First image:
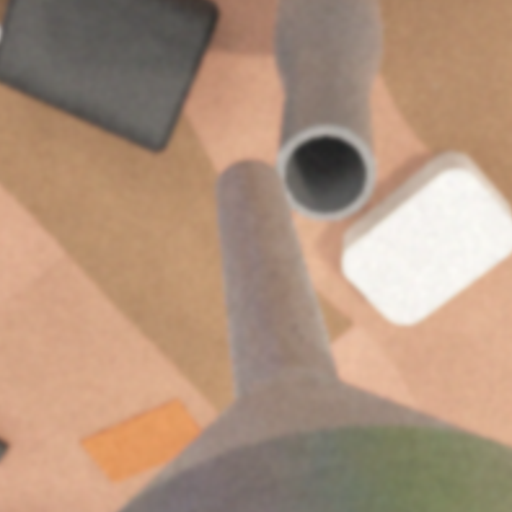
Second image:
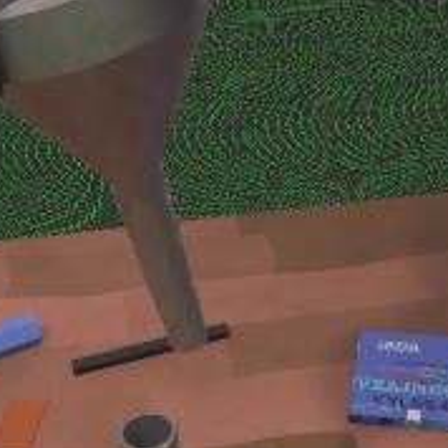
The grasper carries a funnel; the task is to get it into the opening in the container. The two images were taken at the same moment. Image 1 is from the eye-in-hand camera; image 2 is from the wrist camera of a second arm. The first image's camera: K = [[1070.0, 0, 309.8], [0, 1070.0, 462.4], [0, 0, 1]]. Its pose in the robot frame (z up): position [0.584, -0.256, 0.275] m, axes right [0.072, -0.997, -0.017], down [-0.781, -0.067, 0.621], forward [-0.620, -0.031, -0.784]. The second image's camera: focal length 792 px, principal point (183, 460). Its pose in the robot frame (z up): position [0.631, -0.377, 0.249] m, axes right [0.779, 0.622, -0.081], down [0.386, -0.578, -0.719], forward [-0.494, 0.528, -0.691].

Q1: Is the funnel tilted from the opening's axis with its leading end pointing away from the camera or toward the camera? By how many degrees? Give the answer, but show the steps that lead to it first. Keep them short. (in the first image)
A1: Leading end at (249, 190)
50 mm back along its center line: (293, 419)
If it were straight, that would be at (220, 384)
The difference has a component of 33.2 px away from the camera
At about 7.43 px/mm, that's 33.2 / 7.43 = 4.5 mm
Its rear end leans asin(4.5 / 50) = 5° that way, so its leading end points toward the camera
=> toward, 5 deg
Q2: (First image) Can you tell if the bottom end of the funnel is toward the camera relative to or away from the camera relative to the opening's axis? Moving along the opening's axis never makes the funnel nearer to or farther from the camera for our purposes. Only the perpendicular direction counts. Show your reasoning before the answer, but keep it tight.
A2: The first image: leading end at (249, 190), opening at (325, 175)
The second image: leading end at (189, 339), opening at (147, 431)
Let g be the gap along the axis, d the offset away from the first image's camera, and s the offset to the right in the first image
s ≈ -11.7 mm
In the first image it looks 2.2 mm out along the axis: 0.4 g + 0.92 d + 0.07 s = 2.2
In the second image it looks 21.7 mm out along the axis: 0.75 g + 0.48 d - 0.45 s = 21.7
Solving: g = 27.5 mm, d = -8.7 mm
=> toward
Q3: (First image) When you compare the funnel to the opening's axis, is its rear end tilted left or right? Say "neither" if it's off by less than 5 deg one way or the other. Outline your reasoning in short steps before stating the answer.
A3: Leading end at (249, 190)
50 mm back along its center line: (293, 419)
If it were straight, that would be at (220, 384)
The difference has a component of 74.8 px right
At about 9.1 px/mm, that's 74.8 / 9.1 = 8.2 mm
Its rear end leans asin(8.2 / 50) = 9° that way, so its leading end points left
=> right
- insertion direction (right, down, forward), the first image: [0.02, -0.62, 0.78]
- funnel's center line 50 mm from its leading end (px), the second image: (131, 162)
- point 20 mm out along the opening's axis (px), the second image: (138, 374)
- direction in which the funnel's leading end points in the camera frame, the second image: [0.25, 0.65, 0.72]
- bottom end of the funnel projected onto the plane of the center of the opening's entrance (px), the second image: (196, 419)
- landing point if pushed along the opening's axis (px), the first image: (259, 120)
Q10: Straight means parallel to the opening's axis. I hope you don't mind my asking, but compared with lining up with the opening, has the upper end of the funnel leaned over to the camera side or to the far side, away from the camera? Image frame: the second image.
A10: Camera side
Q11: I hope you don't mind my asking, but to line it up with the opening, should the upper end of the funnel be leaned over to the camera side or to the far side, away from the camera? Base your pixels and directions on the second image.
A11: Far side
